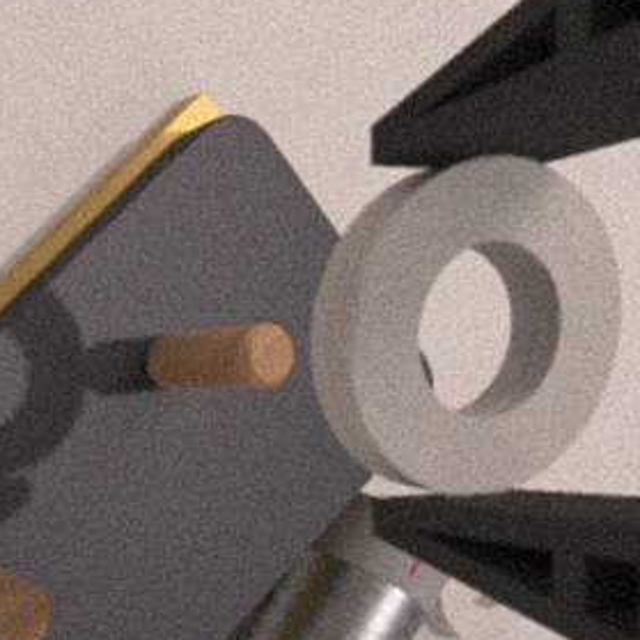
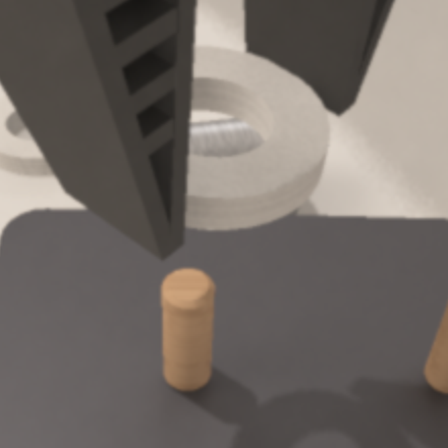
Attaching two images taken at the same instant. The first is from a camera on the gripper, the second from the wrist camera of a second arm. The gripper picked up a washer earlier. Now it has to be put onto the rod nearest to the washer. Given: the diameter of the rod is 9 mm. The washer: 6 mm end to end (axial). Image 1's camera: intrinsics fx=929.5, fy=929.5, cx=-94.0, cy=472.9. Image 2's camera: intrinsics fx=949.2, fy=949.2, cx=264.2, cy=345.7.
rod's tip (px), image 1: (270, 355)
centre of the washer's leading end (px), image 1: (444, 330)
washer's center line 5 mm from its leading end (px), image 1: (485, 331)
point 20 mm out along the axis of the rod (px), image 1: (378, 348)
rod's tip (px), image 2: (188, 284)
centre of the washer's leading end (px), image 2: (206, 149)
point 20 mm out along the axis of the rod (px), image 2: (189, 199)
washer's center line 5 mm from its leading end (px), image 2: (209, 120)
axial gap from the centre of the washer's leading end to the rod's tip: 33.5 mm
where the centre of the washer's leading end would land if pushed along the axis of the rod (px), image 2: (202, 301)
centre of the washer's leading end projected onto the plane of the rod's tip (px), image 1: (244, 347)
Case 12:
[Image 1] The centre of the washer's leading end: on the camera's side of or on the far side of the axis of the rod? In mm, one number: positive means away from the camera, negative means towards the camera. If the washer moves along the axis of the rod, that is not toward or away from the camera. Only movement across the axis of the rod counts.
-4.1
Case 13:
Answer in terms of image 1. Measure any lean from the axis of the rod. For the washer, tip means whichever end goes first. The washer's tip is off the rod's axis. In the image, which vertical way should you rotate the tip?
Down
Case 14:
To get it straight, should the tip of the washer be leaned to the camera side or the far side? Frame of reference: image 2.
Lean it 3° to the far side.
